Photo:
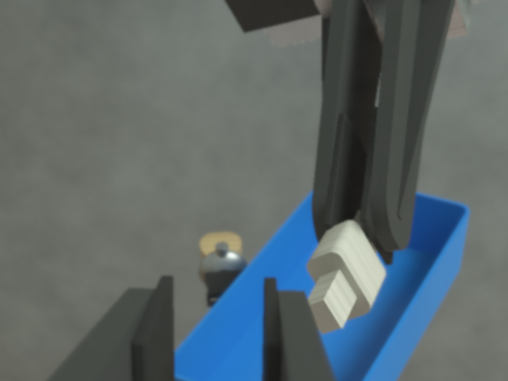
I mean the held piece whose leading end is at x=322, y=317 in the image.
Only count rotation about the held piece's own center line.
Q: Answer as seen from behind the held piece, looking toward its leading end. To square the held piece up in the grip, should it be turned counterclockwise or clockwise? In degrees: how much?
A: Counterclockwise, 16.0°
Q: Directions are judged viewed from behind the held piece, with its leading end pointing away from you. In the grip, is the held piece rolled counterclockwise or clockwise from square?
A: Clockwise
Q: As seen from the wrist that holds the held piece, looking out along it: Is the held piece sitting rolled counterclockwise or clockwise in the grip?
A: Clockwise
